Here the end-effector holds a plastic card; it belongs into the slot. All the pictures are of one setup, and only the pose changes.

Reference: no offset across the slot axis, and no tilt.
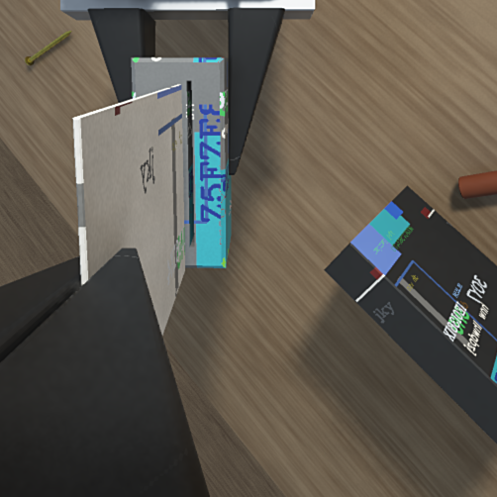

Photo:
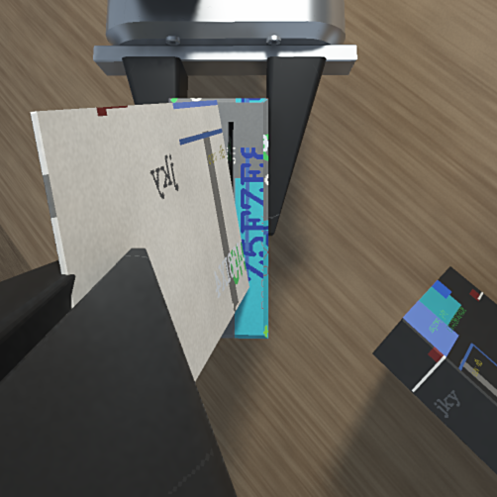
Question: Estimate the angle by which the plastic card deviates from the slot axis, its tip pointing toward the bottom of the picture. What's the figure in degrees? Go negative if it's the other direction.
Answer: -9
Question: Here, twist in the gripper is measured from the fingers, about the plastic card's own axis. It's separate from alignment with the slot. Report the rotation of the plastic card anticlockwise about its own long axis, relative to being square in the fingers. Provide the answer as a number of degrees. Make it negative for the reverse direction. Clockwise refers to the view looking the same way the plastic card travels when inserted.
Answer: 10

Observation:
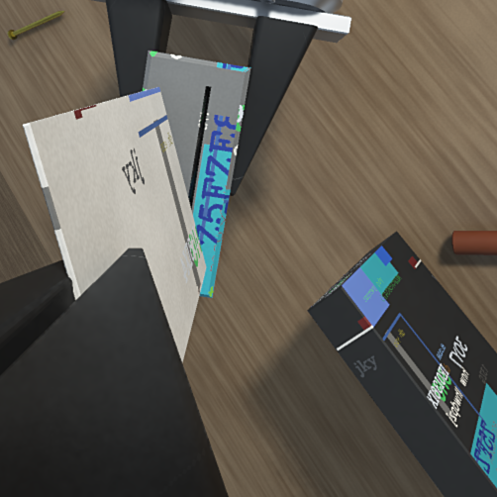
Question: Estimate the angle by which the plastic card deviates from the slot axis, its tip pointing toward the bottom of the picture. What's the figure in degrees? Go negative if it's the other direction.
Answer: -1
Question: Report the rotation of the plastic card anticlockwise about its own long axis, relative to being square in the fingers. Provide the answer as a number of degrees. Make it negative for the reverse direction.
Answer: 13

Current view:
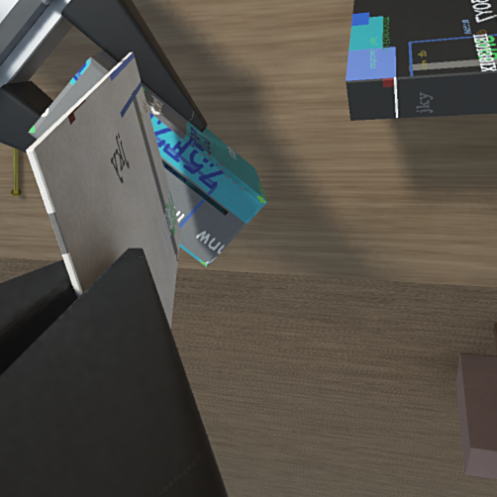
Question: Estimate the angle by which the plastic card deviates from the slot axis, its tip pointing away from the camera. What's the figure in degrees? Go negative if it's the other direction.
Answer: -3
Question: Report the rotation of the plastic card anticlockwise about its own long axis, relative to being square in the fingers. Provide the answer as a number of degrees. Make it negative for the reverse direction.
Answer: 11
